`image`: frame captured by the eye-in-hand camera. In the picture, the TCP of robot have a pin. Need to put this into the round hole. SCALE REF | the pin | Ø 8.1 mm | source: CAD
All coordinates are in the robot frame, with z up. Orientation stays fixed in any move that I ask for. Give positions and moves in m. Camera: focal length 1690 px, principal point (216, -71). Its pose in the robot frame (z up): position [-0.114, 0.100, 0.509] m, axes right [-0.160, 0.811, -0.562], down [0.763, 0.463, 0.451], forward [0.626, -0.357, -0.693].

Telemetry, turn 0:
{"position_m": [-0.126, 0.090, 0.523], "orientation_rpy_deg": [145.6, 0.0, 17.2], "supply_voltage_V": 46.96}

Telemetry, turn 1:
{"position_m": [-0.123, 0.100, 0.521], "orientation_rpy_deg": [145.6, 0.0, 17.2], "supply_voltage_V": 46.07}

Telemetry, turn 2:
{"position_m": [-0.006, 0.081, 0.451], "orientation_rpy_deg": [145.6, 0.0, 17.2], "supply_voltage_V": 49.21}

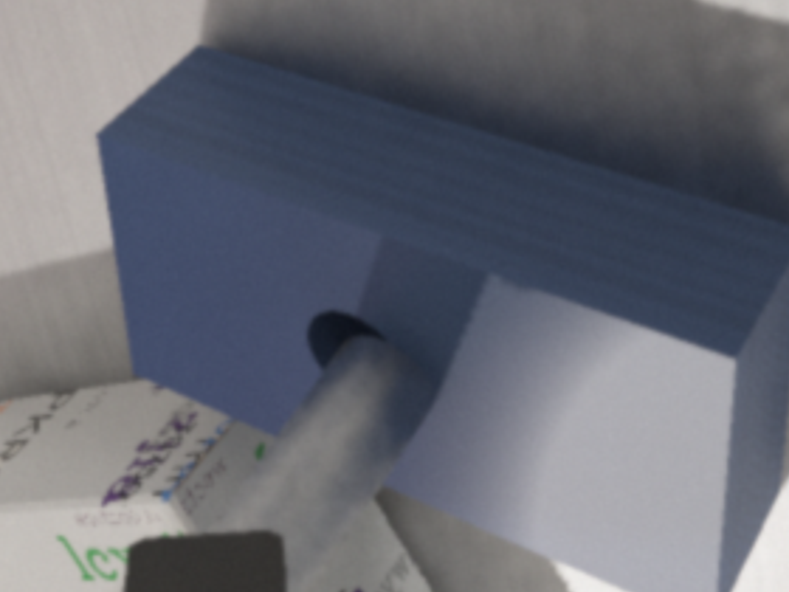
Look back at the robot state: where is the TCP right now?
[-0.006, 0.081, 0.451]

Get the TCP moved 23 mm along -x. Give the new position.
[-0.029, 0.081, 0.451]

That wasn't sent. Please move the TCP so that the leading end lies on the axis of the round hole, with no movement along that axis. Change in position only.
[0.001, -0.003, 0.000]
